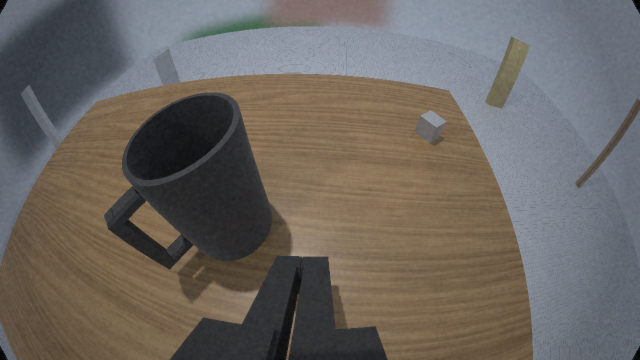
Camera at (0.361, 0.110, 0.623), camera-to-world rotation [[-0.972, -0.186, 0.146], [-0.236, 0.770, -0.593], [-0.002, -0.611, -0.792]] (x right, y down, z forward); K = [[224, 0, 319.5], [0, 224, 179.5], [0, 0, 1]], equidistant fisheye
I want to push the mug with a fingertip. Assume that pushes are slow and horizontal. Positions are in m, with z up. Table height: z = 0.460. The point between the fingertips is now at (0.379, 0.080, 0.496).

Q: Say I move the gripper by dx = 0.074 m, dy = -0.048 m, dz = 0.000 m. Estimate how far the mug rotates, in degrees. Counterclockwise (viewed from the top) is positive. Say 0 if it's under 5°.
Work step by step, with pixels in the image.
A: The push goes from (302, 269) to (228, 180).
In the image, it goes mostly up.
The center of mass is at (204, 196). Projected to the push's height, it's at (208, 202).
The push's line passes right of the center of mass.
Pushing up, right of the center of mass, turns it counterclockwise.
Answer: 46

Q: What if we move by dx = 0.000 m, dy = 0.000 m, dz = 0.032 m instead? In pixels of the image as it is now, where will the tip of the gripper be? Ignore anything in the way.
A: (297, 250)
